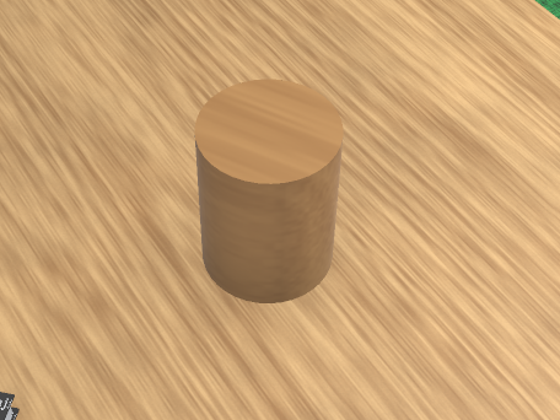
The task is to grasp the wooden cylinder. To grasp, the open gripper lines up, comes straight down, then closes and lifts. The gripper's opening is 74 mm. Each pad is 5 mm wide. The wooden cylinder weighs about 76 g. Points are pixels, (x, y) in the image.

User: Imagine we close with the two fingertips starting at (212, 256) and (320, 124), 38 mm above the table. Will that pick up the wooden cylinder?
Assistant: Yes.
